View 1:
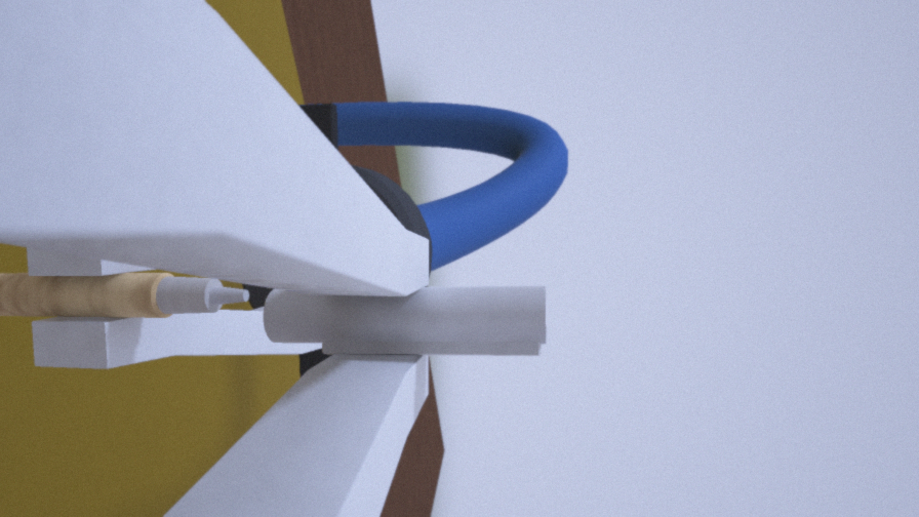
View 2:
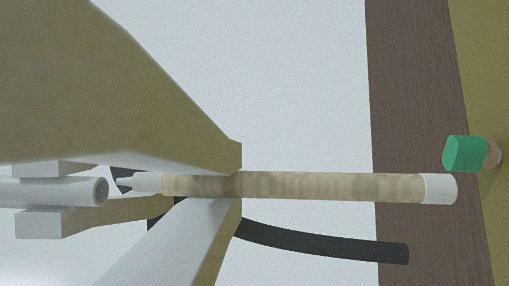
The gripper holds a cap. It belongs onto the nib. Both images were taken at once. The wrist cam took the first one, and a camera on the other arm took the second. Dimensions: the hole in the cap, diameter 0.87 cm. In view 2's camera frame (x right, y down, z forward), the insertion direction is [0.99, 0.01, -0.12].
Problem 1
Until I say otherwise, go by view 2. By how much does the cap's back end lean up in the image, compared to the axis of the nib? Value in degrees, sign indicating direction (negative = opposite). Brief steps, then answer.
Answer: Leading end at [101, 191]
30 mm back along its center line: [29, 189]
If it were straight, that would be at [30, 189]
The difference has a component of 0.6 px up in the image
At about 2.56 px/mm, that's 0.6 / 2.56 = 0.2 mm
Its back end leans asin(0.2 / 30) = 0° that way
Final answer: 0
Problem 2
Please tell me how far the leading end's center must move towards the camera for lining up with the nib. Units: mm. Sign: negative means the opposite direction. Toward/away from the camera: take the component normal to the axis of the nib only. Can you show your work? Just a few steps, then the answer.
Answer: View 2: leading end at [101, 191], nib at [117, 181]
View 1: leading end at [275, 315], nib at [246, 295]
Let g be the gap along the axis, d the offset away from view 2's camera, and s the offset downward in view 2
s ≈ 4.1 mm
In view 2 it looks 5.4 mm out along the axis: 0.88 g - 0.48 d + 0.01 s = 5.4
In view 1 it looks 4.2 mm across the axis (down is positive): 0.3 d + 0.95 s = 4.2
Solving: g = 6.6 mm, d = 1.0 mm
Final answer: 1.0
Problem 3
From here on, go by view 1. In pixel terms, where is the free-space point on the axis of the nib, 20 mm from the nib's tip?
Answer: [334, 296]
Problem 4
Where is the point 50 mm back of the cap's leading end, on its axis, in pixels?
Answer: [510, 314]
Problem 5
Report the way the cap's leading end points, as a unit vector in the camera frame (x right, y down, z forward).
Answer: [-0.99, 0.02, 0.16]
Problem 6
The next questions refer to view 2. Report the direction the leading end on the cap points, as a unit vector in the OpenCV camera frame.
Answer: [0.99, 0.02, -0.10]
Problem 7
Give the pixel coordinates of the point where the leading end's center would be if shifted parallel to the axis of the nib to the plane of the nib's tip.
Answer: [118, 192]
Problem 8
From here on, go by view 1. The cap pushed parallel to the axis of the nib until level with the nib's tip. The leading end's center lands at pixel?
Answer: [246, 315]
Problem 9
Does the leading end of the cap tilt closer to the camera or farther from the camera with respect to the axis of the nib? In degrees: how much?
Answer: closer, 1 degree
